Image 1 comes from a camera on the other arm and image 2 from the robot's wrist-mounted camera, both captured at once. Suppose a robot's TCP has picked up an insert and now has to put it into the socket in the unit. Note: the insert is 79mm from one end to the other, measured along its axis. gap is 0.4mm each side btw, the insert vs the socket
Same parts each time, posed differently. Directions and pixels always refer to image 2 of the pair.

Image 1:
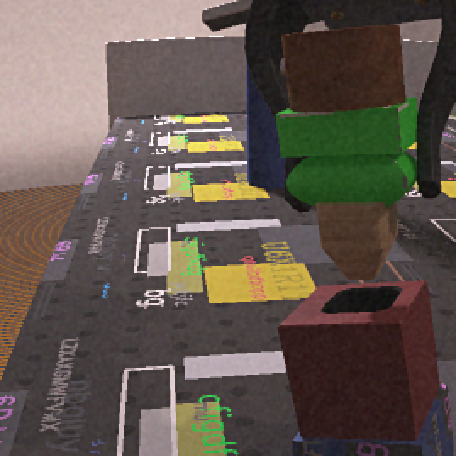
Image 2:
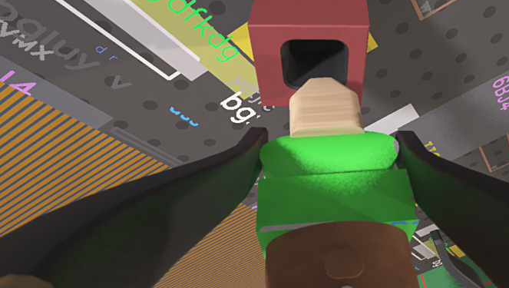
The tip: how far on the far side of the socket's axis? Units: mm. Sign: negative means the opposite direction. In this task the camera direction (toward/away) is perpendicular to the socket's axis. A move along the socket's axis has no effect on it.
1.8

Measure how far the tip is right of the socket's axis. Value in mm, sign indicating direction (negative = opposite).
2.5
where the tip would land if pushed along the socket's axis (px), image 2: [321, 70]
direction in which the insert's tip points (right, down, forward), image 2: [-0.08, -0.74, 0.67]
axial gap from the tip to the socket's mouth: 9.2 mm

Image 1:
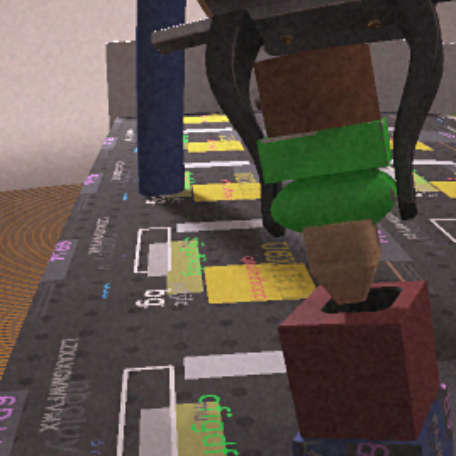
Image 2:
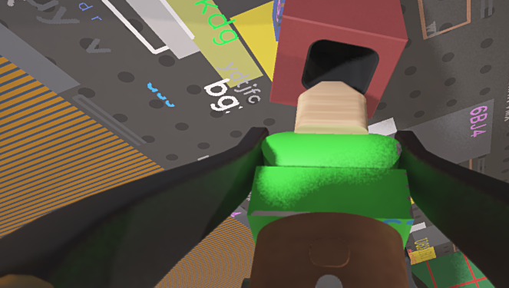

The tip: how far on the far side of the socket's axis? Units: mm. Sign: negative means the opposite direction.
7.0

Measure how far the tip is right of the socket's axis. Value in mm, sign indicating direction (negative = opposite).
-2.3
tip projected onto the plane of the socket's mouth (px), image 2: [332, 85]
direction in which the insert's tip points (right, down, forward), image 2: [0.02, -0.69, 0.73]
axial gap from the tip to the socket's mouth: 3.0 mm

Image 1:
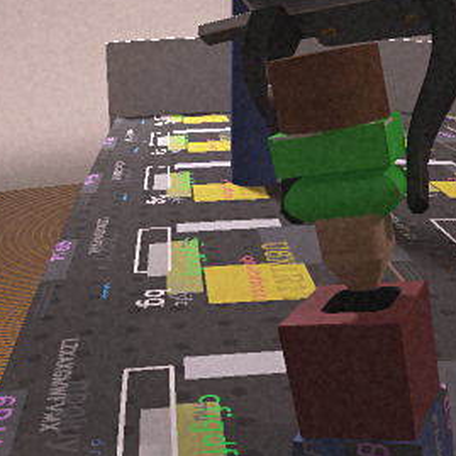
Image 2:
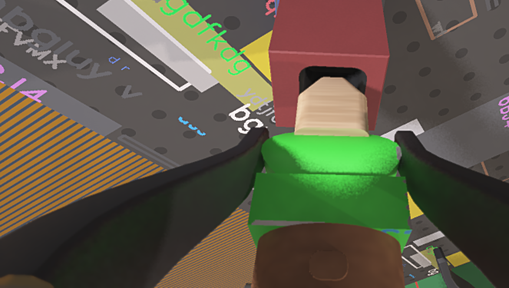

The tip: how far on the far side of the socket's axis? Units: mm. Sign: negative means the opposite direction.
-5.4

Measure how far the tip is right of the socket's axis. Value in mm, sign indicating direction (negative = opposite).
0.2
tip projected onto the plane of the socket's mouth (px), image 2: [332, 81]
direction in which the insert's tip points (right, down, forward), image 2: [0.03, -0.75, 0.66]
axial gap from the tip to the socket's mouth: 3.1 mm
